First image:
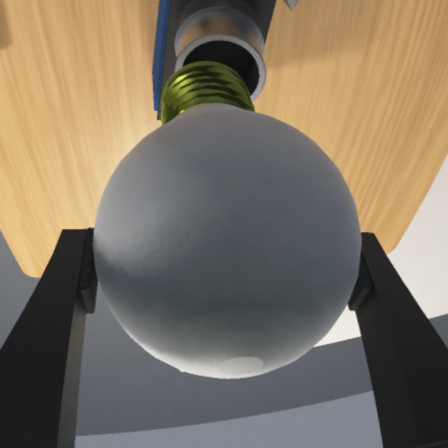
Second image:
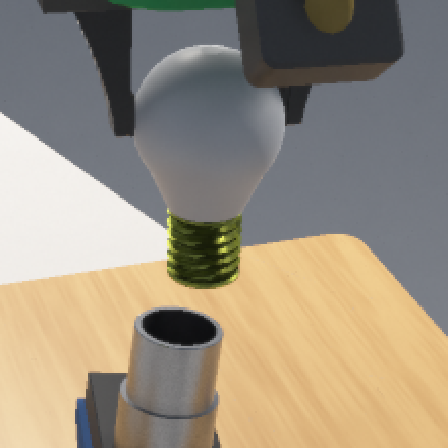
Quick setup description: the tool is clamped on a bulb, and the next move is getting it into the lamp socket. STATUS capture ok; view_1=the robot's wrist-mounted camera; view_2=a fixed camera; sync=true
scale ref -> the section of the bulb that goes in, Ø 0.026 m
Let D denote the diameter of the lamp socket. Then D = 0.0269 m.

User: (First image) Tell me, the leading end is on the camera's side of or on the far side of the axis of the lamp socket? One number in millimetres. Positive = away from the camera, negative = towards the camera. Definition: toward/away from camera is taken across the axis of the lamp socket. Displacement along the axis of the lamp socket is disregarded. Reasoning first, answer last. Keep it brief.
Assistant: The first image: leading end at (204, 97), lamp socket at (220, 75)
The second image: leading end at (203, 273), lamp socket at (179, 327)
Let g be the gap along the axis, d the offset away from the first image's camera, and s the offset to the right in the first image
s ≈ -4.8 mm
In the first image it looks 6.8 mm out along the axis: 0.43 g + 0.9 d + 0.03 s = 6.8
In the second image it looks 19.5 mm out along the axis: 0.89 g + 0.43 d - 0.17 s = 19.5
Solving: g = 22.4 mm, d = -3.0 mm
Final answer: -3.0

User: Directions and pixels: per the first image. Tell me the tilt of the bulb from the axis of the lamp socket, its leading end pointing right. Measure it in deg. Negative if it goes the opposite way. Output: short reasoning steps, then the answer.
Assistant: Leading end at (204, 97)
50 mm back along its center line: (223, 218)
If it were straight, that would be at (198, 218)
The difference has a component of 25.2 px right
At about 4.93 px/mm, that's 25.2 / 4.93 = 5.1 mm
Its rear end leans asin(5.1 / 50) = 6° that way, so its leading end points left
Final answer: -6
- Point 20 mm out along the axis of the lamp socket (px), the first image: (221, 103)
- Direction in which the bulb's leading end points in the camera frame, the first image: [0.00, -0.81, 0.59]
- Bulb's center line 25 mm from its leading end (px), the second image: (205, 208)
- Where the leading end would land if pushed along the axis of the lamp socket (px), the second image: (194, 330)
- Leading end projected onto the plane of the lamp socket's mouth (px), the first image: (206, 67)

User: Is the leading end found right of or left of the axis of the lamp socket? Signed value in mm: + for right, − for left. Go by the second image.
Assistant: 5.6

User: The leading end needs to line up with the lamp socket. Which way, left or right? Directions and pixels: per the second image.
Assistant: Left
